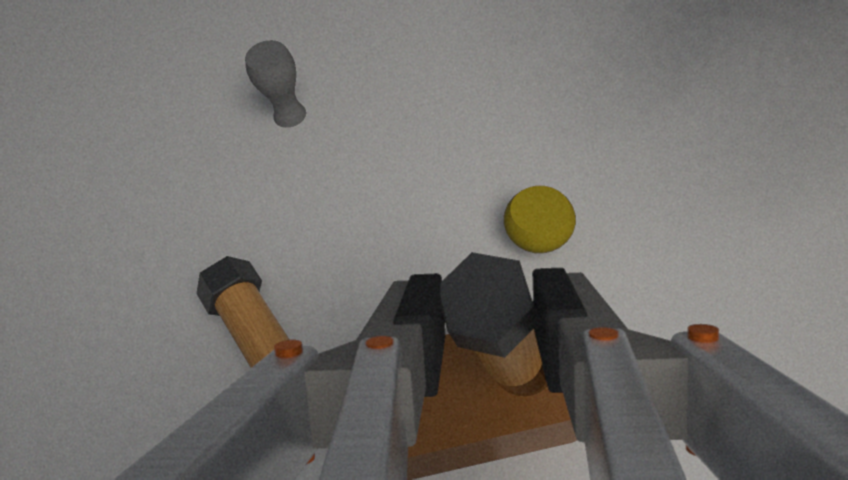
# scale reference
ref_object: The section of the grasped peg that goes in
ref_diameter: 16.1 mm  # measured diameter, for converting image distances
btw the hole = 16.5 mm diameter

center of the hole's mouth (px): x=522, y=365
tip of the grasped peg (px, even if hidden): x=513, y=358
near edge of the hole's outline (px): x=521, y=392
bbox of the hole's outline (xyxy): [495, 340, 550, 392]
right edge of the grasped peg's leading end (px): x=538, y=359
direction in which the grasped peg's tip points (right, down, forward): [0.25, 0.44, 0.86]
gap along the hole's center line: 15.6 mm
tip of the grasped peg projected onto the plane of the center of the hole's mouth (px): x=513, y=378
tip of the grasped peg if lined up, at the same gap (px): x=524, y=345
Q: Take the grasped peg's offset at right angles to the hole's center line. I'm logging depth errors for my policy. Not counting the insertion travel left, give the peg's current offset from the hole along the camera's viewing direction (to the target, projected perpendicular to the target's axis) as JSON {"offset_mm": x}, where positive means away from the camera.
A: {"offset_mm": -4.2}
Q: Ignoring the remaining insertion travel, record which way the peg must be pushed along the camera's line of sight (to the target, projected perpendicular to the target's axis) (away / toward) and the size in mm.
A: Away, 4.2 mm
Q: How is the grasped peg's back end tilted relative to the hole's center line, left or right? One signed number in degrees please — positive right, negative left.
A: -8
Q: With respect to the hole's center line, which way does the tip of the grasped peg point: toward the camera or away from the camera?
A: away
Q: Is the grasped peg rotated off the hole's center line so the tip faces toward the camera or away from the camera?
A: away
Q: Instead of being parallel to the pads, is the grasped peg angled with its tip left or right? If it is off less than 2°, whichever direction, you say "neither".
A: right
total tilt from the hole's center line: 10°
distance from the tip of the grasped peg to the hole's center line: 5.0 mm
